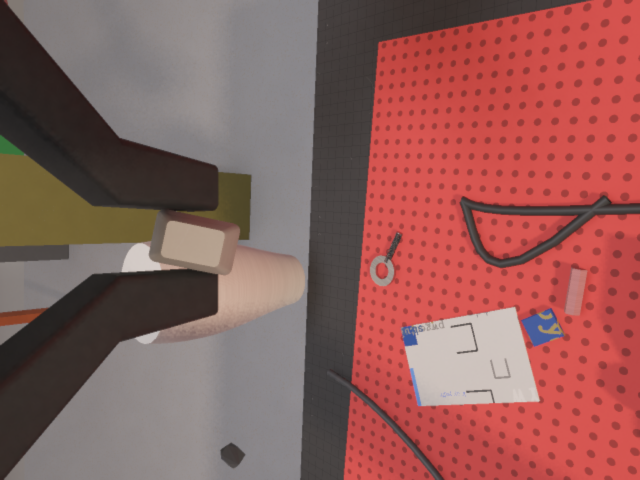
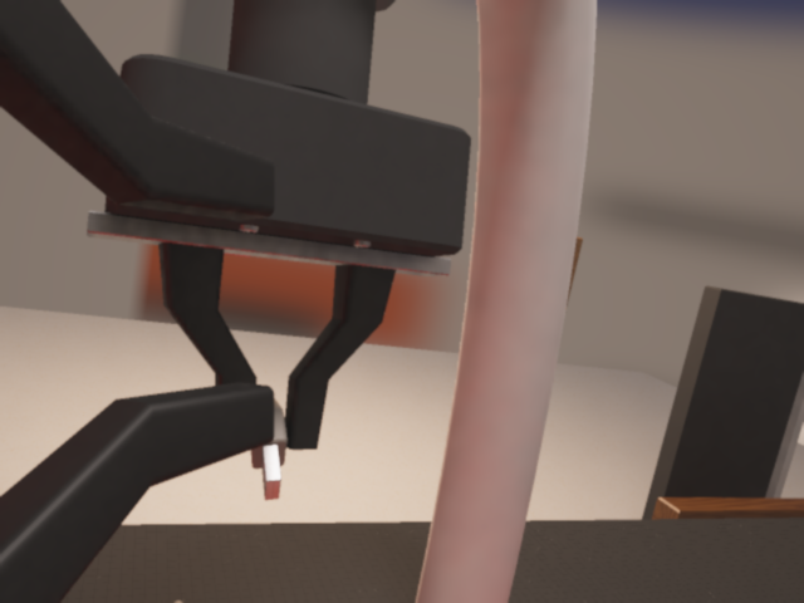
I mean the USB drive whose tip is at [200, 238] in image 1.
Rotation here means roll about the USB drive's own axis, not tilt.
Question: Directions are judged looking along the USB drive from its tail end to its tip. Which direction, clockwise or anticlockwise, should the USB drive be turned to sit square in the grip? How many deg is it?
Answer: anticlockwise, 12°
